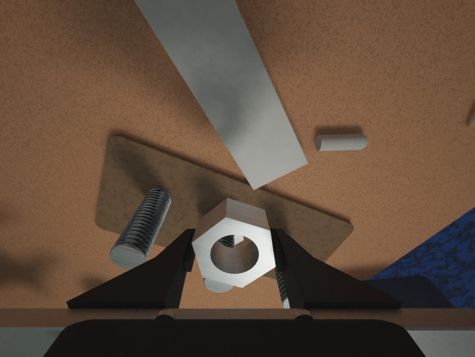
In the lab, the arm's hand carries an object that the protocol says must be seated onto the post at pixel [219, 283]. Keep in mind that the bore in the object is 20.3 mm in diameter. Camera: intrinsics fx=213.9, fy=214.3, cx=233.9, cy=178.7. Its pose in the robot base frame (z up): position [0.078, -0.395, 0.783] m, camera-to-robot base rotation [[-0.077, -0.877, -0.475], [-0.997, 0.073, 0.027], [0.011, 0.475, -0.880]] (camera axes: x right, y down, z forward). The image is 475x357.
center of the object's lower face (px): (234, 230)
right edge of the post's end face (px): (234, 283)
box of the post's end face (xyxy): [204, 273, 234, 292]
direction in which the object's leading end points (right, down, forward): [0.00, -0.37, 0.93]
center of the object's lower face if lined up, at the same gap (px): (218, 288)
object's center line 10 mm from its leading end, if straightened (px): (234, 246)
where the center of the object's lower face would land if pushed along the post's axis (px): (234, 225)
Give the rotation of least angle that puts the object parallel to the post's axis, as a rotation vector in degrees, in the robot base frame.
[0, -7, 0]
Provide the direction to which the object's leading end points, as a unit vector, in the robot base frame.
[-0.12, 0.00, -0.99]
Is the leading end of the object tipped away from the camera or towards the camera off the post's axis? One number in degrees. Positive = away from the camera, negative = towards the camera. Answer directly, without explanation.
7
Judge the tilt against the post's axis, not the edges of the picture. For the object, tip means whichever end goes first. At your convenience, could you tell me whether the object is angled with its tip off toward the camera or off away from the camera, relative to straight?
Away
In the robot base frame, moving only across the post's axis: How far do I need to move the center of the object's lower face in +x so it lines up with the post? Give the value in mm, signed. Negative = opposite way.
-43.5
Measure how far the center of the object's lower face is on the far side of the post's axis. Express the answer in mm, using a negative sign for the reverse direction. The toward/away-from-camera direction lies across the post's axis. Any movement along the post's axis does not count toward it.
-44.7
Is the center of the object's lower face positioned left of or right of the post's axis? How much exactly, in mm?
7.5 mm right
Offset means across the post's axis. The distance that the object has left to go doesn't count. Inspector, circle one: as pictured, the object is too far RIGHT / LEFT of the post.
Right
